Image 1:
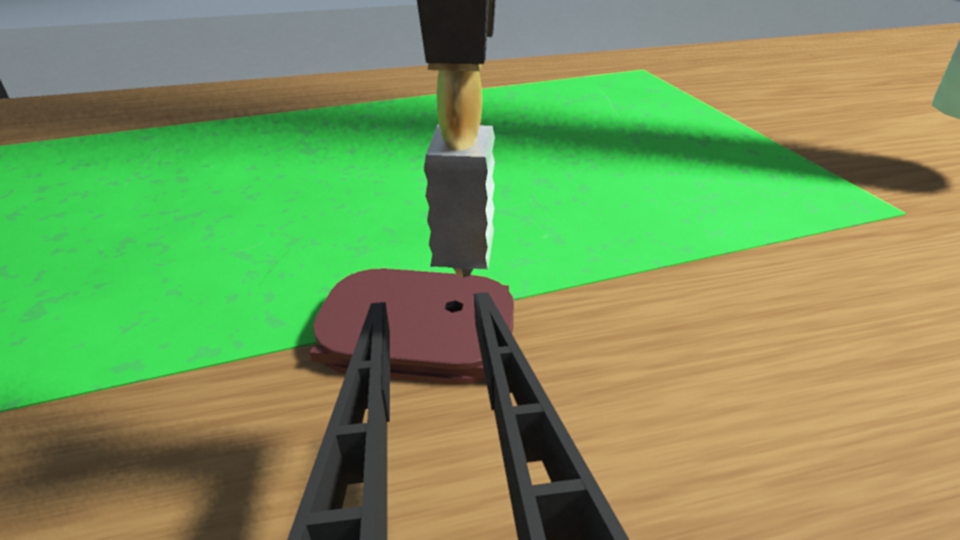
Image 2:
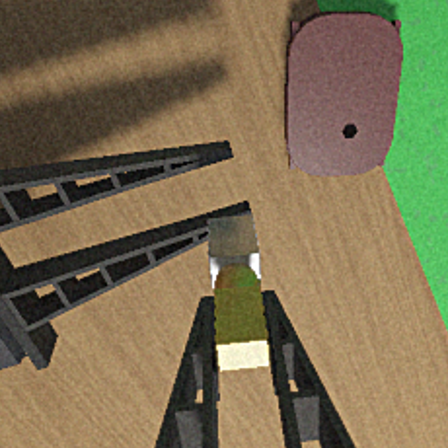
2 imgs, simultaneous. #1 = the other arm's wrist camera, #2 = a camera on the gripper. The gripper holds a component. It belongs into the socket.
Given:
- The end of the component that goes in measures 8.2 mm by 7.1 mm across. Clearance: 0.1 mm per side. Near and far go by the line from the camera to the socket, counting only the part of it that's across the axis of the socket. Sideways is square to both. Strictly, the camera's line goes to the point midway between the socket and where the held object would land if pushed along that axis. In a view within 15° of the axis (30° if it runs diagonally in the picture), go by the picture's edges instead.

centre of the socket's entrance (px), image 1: [454, 306]
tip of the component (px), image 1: [463, 273]
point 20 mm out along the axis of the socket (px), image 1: [452, 266]
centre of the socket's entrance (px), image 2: [350, 131]
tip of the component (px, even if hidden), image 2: [231, 222]
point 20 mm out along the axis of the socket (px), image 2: [359, 144]
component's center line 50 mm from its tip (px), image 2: [237, 293]
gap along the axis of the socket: 64 mm
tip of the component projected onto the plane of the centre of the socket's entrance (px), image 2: [225, 164]
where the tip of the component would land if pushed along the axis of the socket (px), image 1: [468, 435]

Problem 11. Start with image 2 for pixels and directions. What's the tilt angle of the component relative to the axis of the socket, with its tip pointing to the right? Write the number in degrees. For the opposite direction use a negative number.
0

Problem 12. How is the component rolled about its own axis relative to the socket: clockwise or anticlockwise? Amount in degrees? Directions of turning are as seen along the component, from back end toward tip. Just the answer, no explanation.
anticlockwise, 2°

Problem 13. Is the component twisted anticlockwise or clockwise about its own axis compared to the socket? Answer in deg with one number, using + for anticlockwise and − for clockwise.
+2

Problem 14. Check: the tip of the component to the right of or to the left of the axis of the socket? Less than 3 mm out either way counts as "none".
left

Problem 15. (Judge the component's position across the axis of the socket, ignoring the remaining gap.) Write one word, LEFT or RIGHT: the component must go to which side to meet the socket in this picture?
RIGHT
